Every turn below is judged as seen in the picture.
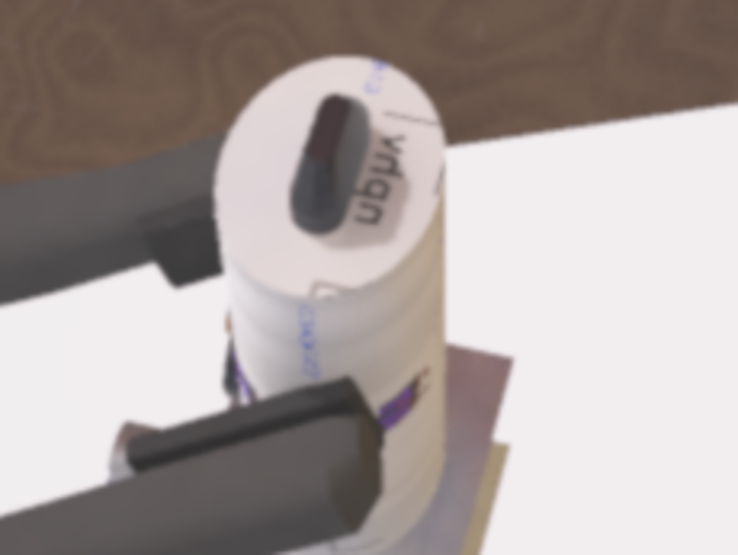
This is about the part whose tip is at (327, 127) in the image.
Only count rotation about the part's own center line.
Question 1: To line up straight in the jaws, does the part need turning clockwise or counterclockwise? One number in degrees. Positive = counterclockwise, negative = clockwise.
17
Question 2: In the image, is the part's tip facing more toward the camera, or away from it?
Toward
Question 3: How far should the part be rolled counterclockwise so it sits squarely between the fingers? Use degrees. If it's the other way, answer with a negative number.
17
